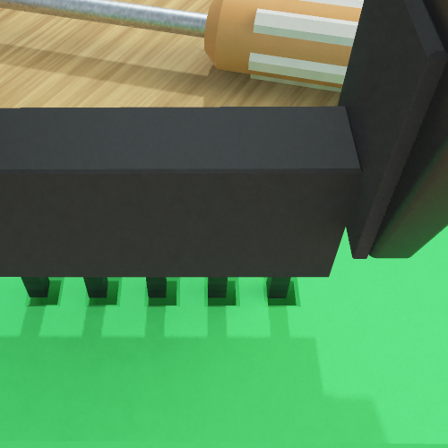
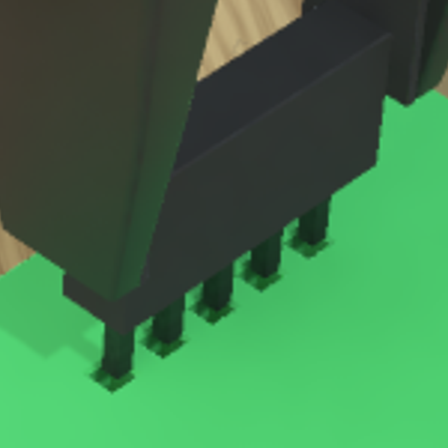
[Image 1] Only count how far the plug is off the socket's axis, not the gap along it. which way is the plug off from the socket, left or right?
left
